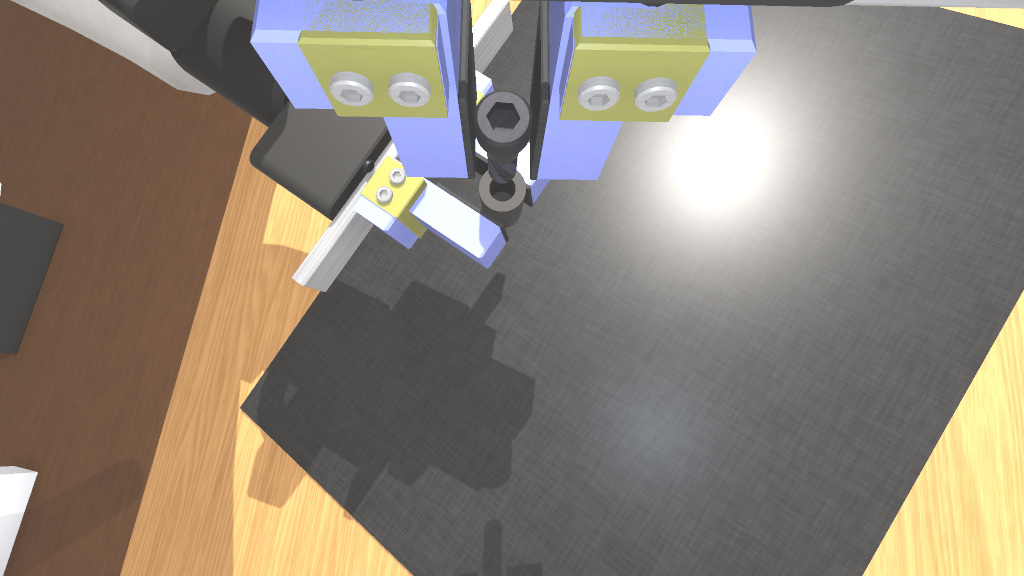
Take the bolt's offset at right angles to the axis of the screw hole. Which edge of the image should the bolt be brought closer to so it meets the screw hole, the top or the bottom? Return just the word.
top
